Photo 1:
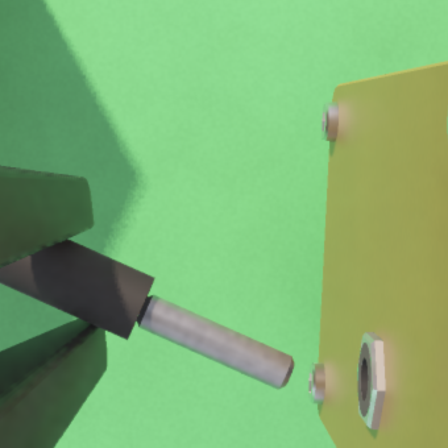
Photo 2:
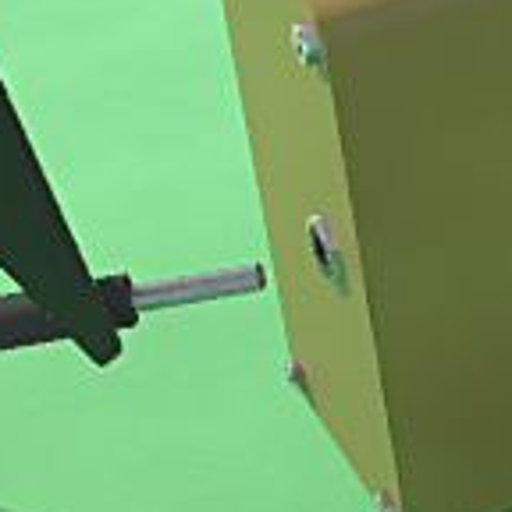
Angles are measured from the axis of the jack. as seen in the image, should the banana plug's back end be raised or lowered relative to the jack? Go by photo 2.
it should be lowered.
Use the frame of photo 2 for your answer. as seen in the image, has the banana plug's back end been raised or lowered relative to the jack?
it's been raised.
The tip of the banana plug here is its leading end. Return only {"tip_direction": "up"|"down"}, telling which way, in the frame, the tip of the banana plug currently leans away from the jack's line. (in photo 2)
{"tip_direction": "down"}
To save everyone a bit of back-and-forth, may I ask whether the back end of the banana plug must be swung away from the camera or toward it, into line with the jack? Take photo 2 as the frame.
Toward
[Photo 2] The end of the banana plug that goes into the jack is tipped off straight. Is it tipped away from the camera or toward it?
toward
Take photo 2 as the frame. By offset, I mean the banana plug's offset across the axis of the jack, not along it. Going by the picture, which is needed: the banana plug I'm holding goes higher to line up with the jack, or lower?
higher
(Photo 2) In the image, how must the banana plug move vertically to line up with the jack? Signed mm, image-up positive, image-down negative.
+0.8 mm
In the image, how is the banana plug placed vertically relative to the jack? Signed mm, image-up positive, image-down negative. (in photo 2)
-0.8 mm
